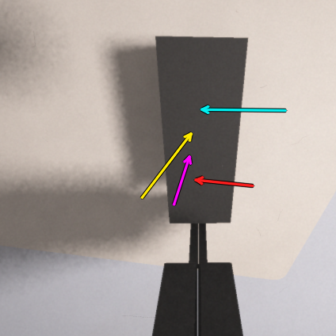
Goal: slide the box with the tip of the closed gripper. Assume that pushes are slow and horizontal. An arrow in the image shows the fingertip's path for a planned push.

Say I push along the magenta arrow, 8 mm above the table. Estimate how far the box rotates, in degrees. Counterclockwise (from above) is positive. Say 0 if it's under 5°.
0
